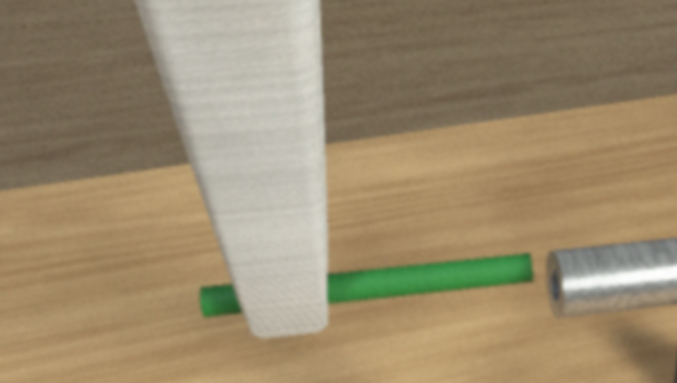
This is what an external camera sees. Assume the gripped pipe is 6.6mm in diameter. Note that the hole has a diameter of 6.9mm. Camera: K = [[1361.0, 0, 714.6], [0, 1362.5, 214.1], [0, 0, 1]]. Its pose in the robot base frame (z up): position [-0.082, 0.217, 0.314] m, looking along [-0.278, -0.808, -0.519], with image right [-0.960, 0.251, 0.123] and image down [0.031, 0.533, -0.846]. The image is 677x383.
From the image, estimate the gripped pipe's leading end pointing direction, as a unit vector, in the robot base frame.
[-0.99, 0.03, 0.10]

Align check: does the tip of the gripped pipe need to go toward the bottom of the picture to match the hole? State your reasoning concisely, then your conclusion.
Leading end at (531, 267), hole at (554, 284)
Gap along the axis ≈ 3.1 mm
Pushed straight in, it lands at (545, 265)
Its miss has a component of 19.7 px toward the top of the picture
Scale that way ≈ 4.61 px/mm
Offset = 19.7 / 4.61 = 4.3 mm
So: yes

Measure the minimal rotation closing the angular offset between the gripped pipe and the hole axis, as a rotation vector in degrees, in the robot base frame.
[1, -6, 8]

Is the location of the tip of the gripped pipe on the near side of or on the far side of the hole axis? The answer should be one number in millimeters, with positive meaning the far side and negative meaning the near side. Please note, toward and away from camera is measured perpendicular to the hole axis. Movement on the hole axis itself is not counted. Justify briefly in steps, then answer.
Leading end at (531, 267), hole at (554, 284)
Gap along the axis ≈ 3.1 mm
Pushed straight in, it lands at (545, 265)
Its miss has a component of 7.2 px to the far side
Scale that way ≈ 1.16 px/mm
Offset = 7.2 / 1.16 = 6.2 mm
So: 6.2

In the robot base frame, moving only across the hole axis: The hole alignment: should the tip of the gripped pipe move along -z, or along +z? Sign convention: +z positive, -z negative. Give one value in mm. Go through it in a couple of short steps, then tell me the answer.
Move toward the bottom of the picture ≈ 4.3 mm, along [-0.07, 0.58, -0.81]
Move to the far side ≈ -6.2 mm, along [0.09, -0.81, -0.59]
z: 4.3 × -0.81 + -6.2 × -0.59 = 0.2 mm
So: 0.2

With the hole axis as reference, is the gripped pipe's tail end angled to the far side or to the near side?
far side

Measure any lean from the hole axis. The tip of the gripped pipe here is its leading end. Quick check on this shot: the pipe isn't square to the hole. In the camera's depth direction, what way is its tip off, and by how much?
Toward the camera, 10°
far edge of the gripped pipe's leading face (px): (530, 267)
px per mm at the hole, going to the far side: 1.2
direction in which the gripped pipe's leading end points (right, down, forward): [0.97, -0.10, 0.20]
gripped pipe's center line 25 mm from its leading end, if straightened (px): (416, 279)
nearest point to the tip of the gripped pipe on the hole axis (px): (540, 286)
